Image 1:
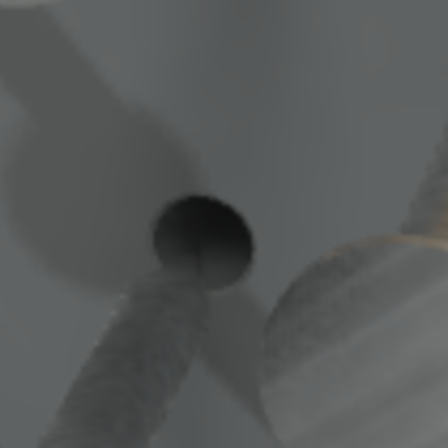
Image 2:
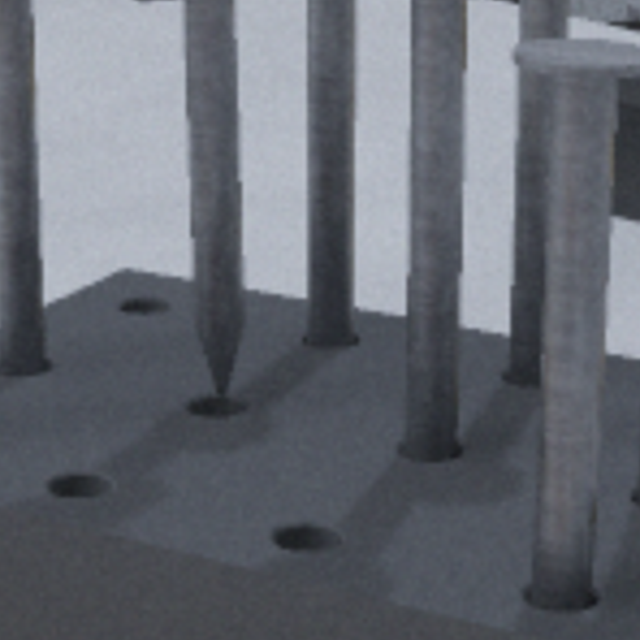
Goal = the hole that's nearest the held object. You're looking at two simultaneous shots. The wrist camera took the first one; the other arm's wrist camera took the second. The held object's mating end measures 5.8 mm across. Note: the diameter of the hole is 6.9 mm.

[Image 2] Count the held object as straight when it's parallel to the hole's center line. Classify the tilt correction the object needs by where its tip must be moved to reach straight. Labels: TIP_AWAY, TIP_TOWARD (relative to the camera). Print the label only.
TIP_AWAY
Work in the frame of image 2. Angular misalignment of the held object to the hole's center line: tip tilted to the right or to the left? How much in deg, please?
Right, 1°
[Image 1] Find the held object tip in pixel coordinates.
(193,260)
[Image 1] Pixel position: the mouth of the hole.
(201,246)
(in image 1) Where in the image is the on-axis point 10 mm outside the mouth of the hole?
(164,305)
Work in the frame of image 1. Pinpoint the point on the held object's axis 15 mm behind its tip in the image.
(144,353)
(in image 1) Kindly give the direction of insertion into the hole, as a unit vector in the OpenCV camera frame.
[0.29, -0.45, 0.84]
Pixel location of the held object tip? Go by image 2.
(222,396)
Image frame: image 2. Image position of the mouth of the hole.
(216,405)
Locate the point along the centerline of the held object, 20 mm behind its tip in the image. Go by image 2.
(216,227)
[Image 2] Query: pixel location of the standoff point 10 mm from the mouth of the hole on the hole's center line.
(215,322)
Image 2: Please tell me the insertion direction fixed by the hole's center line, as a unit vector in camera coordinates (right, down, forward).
[0.02, 0.92, 0.39]
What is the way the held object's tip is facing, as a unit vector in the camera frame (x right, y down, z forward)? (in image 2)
[0.04, 0.93, 0.35]
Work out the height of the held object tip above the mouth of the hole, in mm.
1 mm
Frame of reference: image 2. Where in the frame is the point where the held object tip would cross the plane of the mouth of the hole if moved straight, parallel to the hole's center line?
(222,405)
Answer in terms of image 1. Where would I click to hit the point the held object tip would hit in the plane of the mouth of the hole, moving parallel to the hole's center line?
(197,254)
